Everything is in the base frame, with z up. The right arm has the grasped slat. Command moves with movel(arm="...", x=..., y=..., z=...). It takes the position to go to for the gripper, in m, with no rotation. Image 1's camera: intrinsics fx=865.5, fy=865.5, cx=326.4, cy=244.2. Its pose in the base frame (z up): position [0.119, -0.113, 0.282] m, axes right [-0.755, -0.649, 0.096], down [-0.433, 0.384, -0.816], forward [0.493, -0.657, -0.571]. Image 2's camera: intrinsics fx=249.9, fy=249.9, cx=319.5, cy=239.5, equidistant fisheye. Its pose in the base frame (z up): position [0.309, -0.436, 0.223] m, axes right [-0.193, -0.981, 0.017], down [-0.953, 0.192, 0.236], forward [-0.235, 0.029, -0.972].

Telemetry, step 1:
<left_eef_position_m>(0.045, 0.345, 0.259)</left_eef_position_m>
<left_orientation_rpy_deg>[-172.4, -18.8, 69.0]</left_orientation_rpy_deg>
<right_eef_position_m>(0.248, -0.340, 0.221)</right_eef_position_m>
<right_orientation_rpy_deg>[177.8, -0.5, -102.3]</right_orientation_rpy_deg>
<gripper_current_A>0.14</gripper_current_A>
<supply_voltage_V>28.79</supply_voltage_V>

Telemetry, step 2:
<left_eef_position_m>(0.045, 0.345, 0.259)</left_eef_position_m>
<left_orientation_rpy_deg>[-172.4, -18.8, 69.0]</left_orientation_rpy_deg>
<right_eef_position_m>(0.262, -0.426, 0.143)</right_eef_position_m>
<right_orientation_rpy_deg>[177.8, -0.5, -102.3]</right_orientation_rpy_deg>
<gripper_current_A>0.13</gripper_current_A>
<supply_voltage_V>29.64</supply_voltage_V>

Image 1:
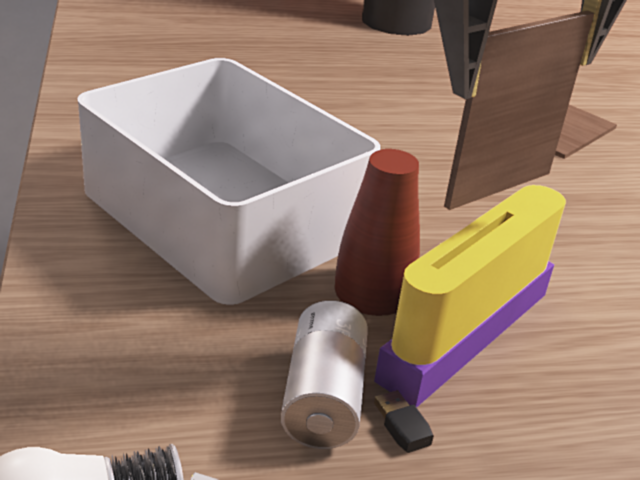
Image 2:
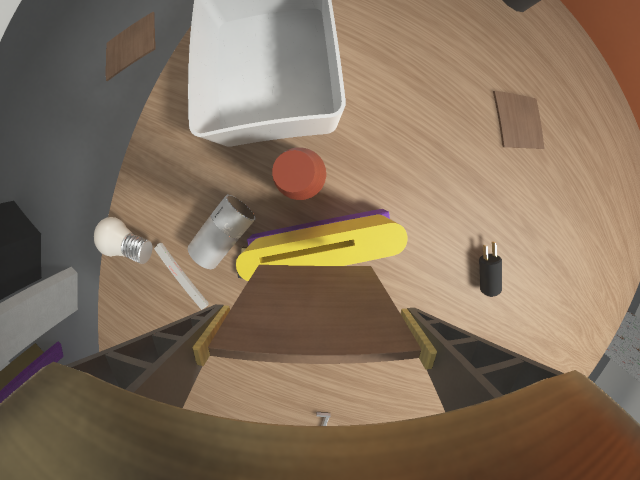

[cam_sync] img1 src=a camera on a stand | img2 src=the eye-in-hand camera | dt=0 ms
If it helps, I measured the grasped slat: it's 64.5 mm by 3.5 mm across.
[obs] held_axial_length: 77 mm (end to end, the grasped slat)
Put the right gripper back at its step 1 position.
movel(arm="right", x=0.248, y=-0.340, z=0.221)
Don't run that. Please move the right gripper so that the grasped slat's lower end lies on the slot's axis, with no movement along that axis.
movel(arm="right", x=0.265, y=-0.421, z=0.143)
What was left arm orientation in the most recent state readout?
[-172.4, -18.8, 69.0]
